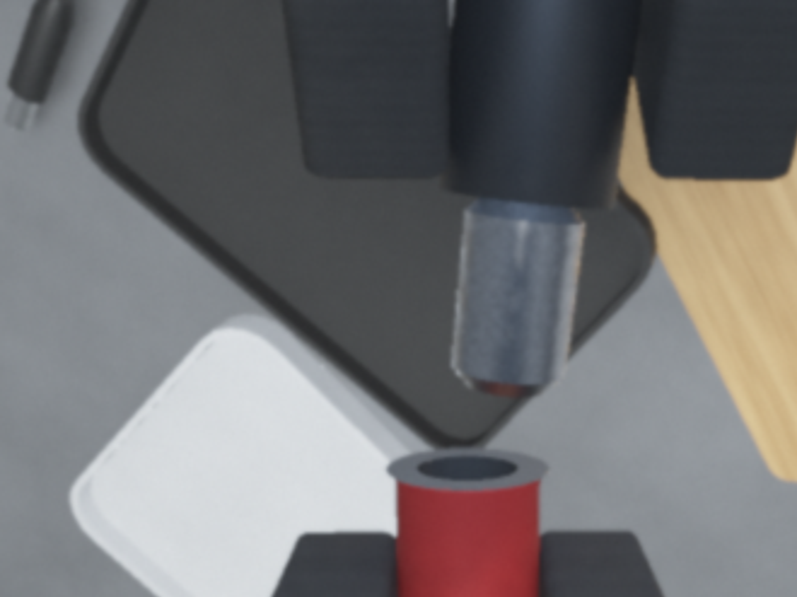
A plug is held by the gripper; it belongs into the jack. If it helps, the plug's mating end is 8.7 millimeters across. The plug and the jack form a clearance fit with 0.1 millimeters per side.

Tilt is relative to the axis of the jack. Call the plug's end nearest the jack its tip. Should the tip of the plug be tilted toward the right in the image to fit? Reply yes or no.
yes

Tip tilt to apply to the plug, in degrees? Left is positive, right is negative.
-6°

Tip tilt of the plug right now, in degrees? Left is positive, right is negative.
+6°

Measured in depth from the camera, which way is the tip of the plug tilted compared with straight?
Away from the camera

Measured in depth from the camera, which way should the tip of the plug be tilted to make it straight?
Toward the camera

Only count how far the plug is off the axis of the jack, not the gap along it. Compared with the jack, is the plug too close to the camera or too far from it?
Too close

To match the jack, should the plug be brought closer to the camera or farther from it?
Farther

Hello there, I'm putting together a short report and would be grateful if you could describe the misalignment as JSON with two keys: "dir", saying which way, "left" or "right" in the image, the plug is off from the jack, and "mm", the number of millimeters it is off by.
{"dir": "right", "mm": 3}

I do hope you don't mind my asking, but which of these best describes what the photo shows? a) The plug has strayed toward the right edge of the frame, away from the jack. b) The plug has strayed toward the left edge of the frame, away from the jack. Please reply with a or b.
a
